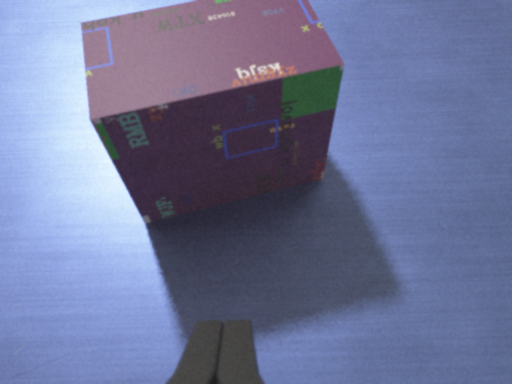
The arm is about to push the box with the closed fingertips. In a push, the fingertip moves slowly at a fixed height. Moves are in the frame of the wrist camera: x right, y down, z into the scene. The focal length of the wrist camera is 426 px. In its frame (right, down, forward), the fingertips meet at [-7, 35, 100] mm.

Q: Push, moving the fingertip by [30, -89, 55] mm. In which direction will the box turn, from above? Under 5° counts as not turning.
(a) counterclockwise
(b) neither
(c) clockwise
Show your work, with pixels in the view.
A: The push goes from [224, 340] to [317, 42].
In the view, it goes mostly up.
The center of mass is at [216, 109]. Projected to the push's height, it's at [212, 89].
The push's line passes right of the center of mass.
Pushing up, right of the center of mass, turns it counterclockwise.
Answer: a

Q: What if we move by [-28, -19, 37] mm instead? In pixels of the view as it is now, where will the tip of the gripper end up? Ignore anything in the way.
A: [146, 242]

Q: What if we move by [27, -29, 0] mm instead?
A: [338, 215]
